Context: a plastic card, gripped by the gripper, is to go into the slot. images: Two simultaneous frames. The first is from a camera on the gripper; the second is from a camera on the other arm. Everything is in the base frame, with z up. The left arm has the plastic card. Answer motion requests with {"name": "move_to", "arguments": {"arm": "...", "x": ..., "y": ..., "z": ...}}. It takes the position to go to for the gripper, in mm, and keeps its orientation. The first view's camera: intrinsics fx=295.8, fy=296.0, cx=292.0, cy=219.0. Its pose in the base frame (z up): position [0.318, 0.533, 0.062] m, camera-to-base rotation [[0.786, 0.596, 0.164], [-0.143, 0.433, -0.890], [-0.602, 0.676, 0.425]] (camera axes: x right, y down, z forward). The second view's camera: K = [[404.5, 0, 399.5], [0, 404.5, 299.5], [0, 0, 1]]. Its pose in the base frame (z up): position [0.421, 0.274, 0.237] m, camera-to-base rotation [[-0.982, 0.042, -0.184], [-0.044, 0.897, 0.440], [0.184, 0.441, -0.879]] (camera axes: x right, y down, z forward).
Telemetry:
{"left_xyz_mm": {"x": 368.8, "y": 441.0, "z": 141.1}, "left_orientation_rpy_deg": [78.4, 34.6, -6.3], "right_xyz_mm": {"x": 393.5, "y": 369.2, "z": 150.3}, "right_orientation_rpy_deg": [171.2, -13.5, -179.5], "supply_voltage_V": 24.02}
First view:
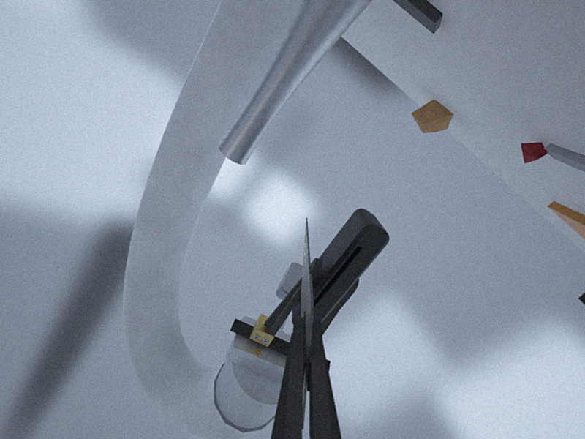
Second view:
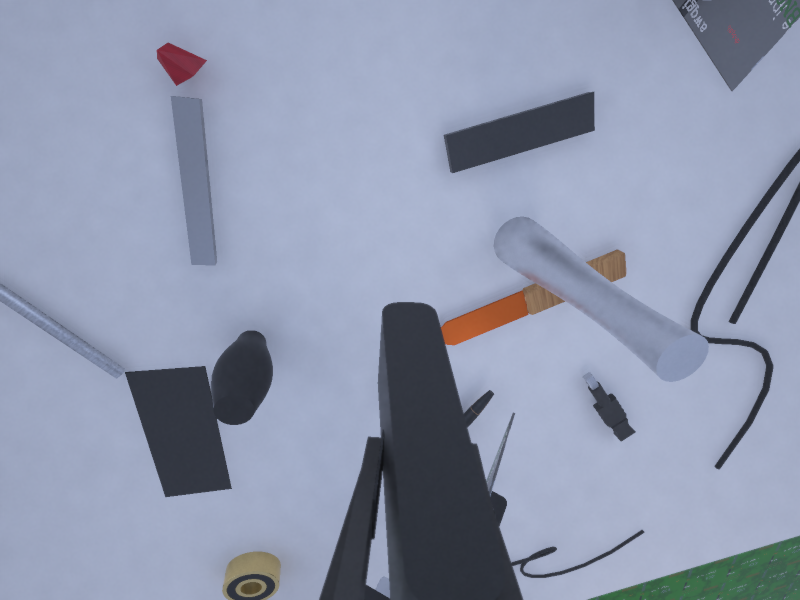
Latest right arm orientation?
[171.2, -13.5, -179.5]
